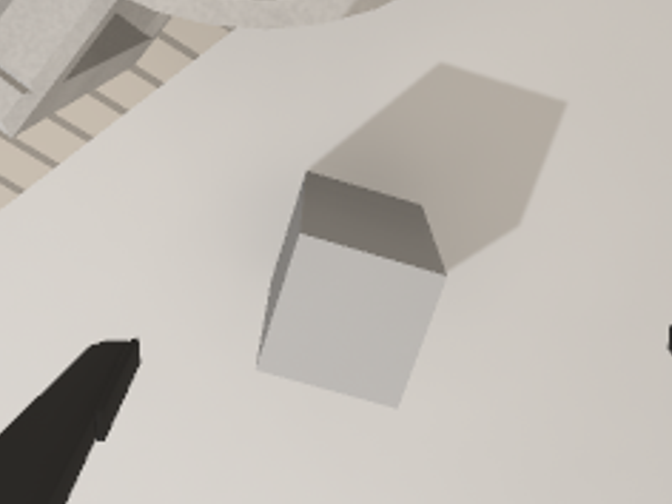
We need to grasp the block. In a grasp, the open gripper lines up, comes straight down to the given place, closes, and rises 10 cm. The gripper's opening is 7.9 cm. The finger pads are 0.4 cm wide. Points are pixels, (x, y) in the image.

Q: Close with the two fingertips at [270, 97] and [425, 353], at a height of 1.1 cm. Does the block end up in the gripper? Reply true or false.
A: false
